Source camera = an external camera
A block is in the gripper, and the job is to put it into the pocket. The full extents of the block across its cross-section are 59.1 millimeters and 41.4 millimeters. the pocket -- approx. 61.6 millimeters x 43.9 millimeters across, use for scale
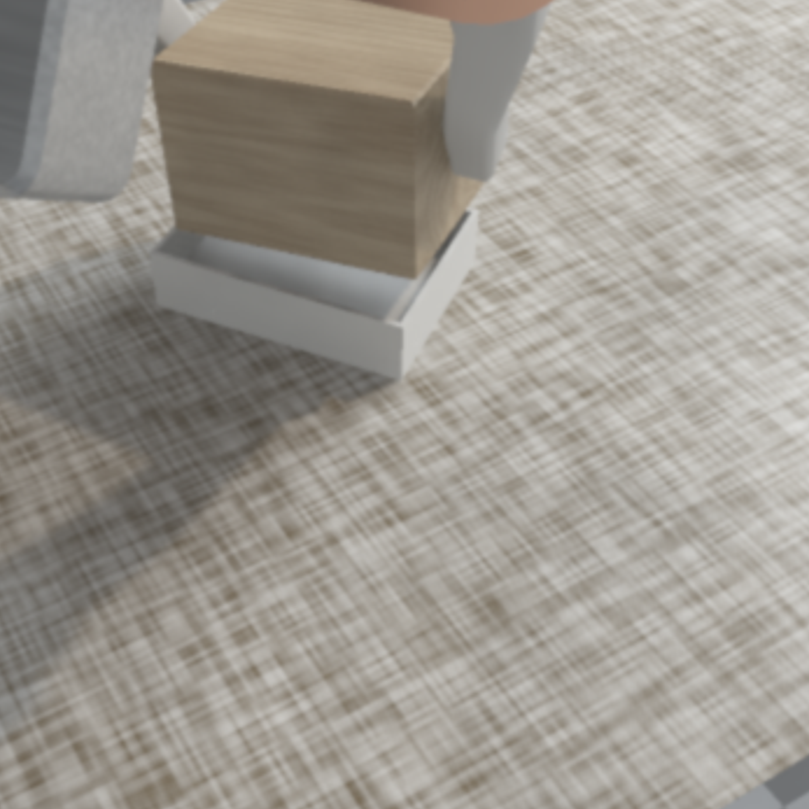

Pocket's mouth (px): x=316, y=231
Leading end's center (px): x=331, y=209
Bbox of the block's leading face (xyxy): [180, 148, 479, 280]
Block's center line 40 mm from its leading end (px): x=320, y=41
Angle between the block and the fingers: 31.2 deg
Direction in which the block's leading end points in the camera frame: [0.06, 0.73, 0.68]
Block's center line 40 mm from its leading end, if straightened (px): x=329, y=49
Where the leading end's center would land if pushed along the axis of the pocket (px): x=331, y=235
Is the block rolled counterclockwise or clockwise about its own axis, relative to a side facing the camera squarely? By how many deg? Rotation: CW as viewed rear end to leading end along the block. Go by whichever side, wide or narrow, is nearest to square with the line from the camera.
Clockwise, 27.2 deg
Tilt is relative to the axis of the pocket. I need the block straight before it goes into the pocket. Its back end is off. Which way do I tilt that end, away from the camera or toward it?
Toward the camera.
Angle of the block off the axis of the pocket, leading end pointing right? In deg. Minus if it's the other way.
2.5
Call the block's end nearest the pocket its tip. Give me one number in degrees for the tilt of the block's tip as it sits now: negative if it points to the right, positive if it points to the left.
-2.5°
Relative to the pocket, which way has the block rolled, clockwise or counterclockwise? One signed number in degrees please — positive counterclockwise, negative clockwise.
0.0
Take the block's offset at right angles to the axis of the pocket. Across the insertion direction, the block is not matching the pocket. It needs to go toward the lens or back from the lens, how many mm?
Back from the lens, 2 mm.
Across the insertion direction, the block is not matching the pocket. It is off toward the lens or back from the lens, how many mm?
Toward the lens, 2 mm.
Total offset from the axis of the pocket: 0.004 m
